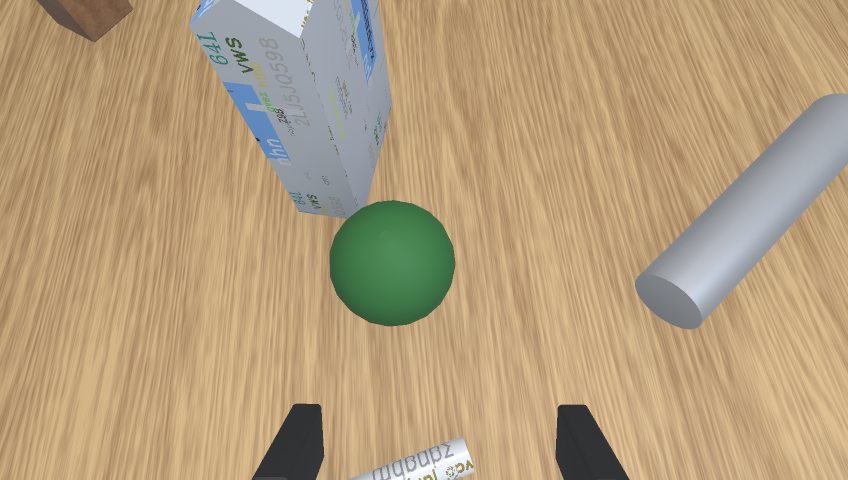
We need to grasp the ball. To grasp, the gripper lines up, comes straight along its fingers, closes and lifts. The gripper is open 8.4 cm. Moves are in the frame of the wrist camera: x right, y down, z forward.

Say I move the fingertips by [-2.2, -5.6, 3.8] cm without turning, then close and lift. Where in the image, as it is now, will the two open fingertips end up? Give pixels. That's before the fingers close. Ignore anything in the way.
[293, 269] and [482, 268]

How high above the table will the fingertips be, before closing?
5.1 cm

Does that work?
No

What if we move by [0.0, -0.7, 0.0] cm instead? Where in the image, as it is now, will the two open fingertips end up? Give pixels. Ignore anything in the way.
[323, 410] and [556, 411]

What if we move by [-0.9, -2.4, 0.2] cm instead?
[299, 363] and [529, 363]

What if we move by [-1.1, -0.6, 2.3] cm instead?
[308, 393] and [513, 394]

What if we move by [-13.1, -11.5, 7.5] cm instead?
[103, 153] and [262, 151]
